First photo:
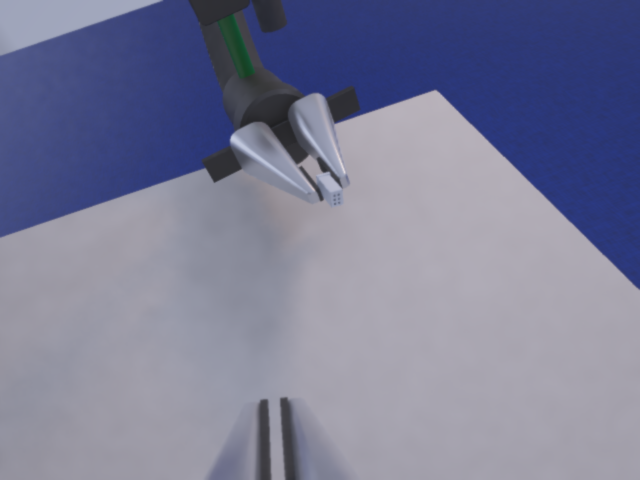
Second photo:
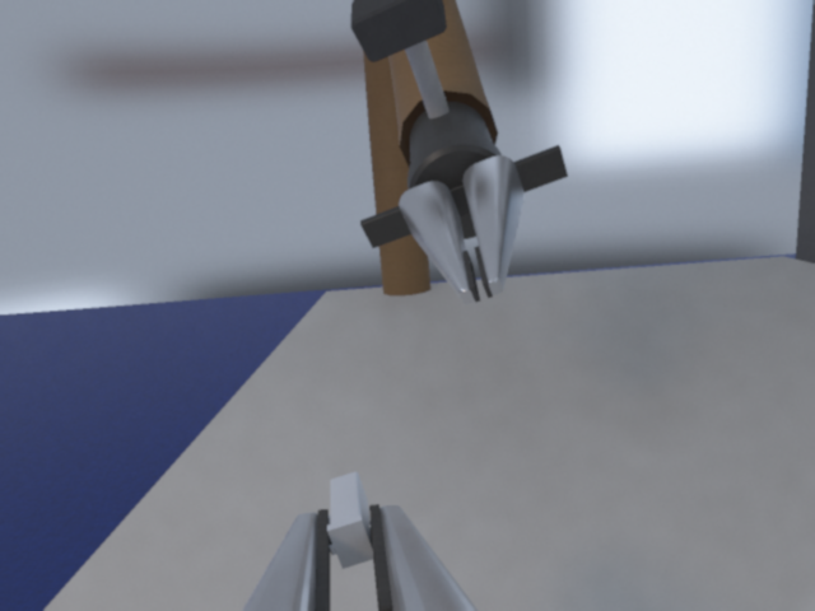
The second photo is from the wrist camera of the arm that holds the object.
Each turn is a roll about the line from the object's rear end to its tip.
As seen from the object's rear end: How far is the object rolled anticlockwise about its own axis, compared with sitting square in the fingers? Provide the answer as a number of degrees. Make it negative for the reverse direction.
15

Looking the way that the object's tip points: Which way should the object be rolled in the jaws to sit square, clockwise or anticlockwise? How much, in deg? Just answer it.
Clockwise, 15 deg

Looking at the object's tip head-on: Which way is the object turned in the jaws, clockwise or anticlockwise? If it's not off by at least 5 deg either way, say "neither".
Clockwise

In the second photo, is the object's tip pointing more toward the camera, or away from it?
Away
